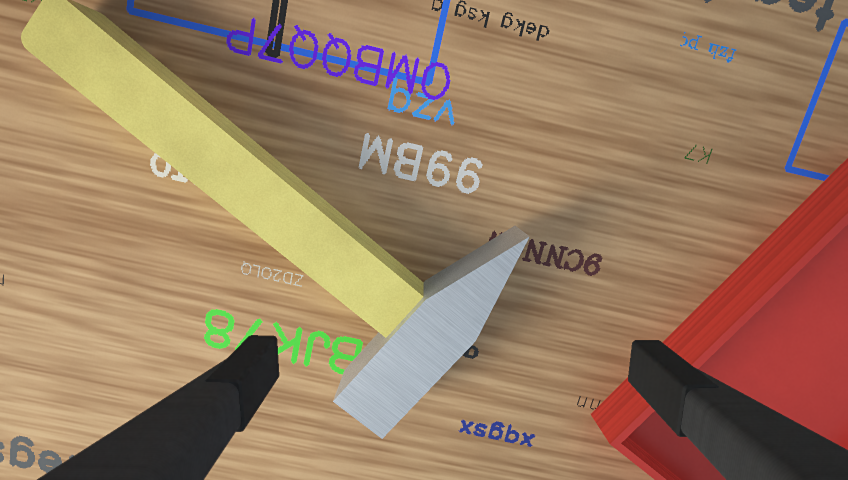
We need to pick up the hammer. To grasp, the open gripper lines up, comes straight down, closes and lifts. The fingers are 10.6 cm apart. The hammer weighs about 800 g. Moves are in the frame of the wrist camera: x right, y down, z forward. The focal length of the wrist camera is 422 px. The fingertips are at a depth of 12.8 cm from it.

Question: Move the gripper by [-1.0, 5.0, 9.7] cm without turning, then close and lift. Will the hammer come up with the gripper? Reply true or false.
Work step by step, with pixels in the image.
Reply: Open fingertips: [322, 400] and [522, 403]
Their height above the table: 1.4 cm
Way in: clear.
The fingers overlap it by 1.8 cm from their tips.
They meet a corner or a slope.
That's too steep for friction to hold.
Answer: false
